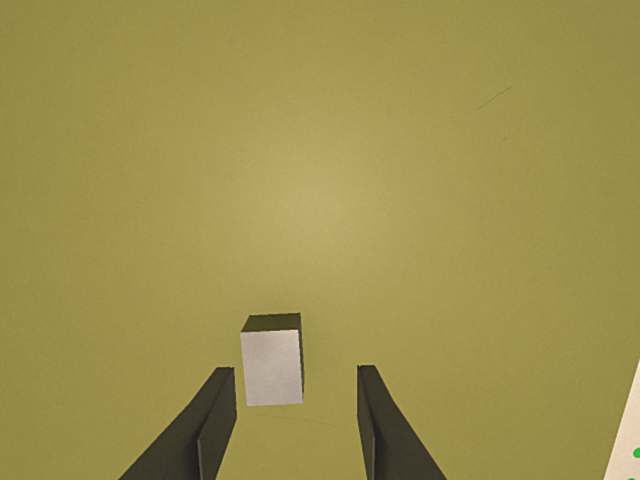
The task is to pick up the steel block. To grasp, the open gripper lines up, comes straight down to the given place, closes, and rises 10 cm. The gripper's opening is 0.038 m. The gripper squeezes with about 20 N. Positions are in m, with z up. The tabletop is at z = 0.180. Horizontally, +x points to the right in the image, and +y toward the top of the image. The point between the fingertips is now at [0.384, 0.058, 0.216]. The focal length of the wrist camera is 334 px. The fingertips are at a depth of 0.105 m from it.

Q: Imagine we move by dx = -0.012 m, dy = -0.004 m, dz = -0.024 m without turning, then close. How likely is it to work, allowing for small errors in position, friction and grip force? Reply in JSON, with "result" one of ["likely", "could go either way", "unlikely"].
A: {"result": "likely"}

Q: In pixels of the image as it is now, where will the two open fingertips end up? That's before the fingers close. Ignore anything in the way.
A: [220, 364] and [319, 363]

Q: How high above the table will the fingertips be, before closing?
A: 0.012 m

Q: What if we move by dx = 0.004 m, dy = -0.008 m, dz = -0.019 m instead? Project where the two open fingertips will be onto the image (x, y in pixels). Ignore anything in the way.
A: [260, 381] and [361, 380]

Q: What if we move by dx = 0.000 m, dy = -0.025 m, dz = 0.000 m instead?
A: [238, 462] and [355, 461]

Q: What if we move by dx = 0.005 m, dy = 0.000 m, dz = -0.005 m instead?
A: [254, 384] and [370, 382]

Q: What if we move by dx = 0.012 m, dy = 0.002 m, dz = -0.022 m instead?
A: [281, 352] and [381, 351]

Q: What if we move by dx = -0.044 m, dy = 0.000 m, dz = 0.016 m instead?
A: [56, 429] and [199, 427]
